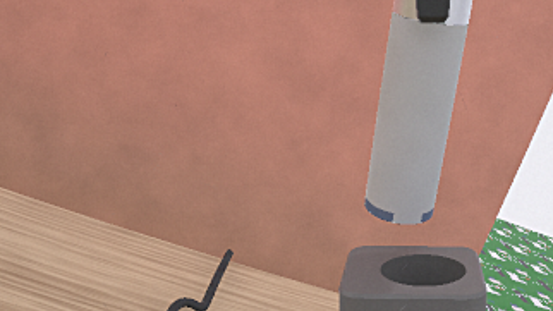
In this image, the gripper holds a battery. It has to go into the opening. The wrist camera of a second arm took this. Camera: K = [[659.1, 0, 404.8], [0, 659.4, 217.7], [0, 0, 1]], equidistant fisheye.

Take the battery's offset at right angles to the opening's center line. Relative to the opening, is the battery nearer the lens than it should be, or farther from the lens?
Farther
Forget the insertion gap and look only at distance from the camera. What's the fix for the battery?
Move it toward the camera.
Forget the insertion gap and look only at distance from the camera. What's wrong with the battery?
Too far from the camera.
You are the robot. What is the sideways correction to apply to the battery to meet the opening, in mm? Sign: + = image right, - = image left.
+6.4 mm
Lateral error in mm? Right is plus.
-6.4 mm
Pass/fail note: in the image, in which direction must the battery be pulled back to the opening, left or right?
Right
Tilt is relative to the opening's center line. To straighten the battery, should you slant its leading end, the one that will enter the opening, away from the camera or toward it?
toward
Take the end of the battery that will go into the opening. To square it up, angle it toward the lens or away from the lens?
Toward the lens
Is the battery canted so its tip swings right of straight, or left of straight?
Left
